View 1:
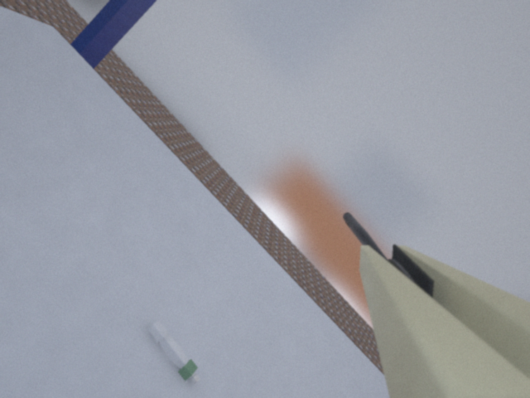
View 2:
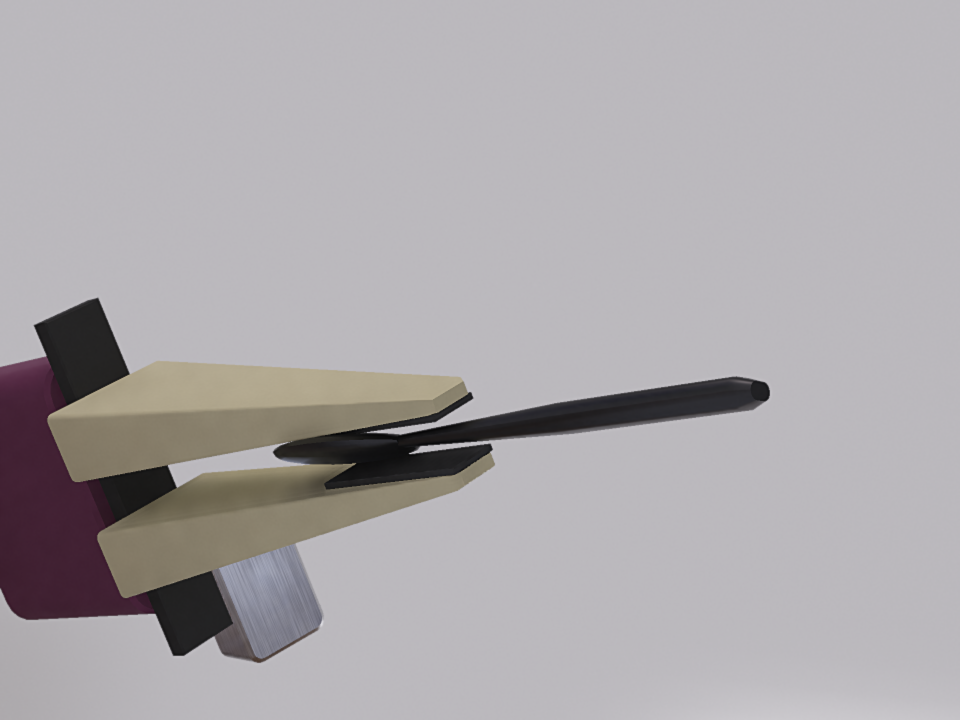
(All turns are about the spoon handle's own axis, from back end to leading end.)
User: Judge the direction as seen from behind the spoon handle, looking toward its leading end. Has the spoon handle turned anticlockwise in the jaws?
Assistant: Yes
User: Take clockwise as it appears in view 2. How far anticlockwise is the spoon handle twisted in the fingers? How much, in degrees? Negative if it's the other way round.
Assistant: -28
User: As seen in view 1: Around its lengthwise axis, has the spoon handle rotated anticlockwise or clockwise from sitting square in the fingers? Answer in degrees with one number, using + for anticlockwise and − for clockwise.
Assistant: 28
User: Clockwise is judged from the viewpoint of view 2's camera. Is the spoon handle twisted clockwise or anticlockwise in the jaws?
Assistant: Clockwise
